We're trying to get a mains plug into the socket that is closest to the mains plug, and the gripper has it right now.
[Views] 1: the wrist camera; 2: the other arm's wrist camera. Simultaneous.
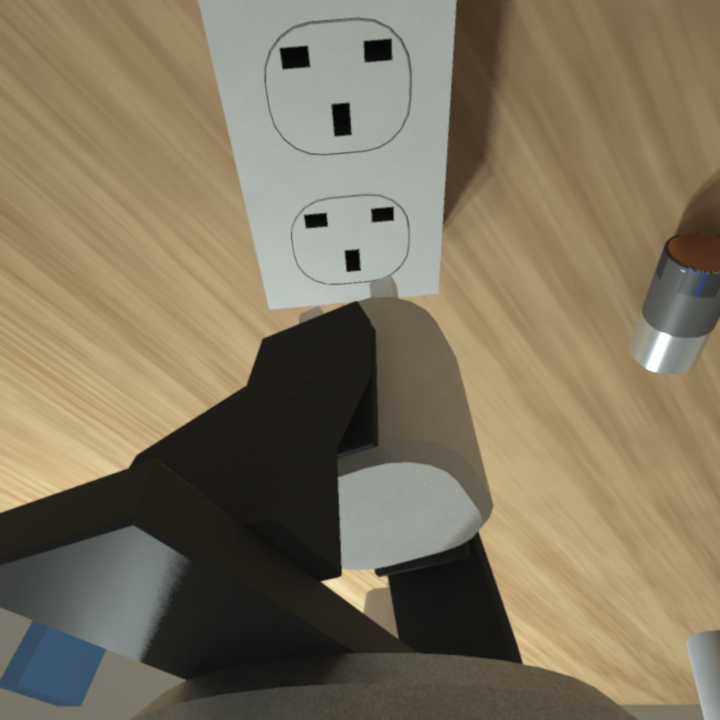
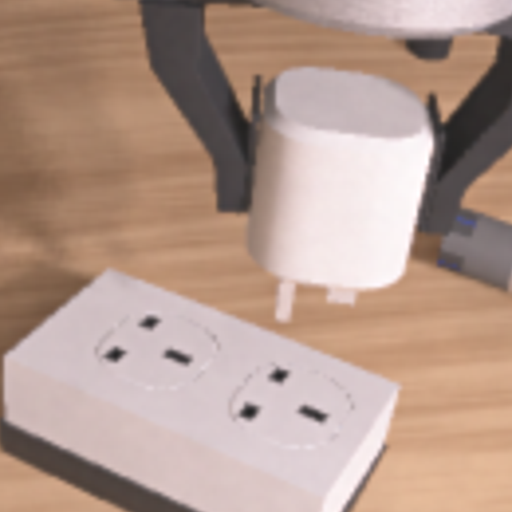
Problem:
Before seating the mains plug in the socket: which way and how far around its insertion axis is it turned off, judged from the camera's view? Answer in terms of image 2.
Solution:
counterclockwise 24°
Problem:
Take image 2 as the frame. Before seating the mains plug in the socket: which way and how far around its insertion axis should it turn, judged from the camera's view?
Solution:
clockwise 24°
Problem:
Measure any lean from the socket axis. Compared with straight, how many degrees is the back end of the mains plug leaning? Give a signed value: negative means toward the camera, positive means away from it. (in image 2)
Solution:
-2°
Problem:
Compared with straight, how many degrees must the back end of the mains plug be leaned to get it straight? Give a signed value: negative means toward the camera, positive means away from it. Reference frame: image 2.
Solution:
+2°
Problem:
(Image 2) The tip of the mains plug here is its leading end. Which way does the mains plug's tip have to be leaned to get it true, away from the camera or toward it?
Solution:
Toward
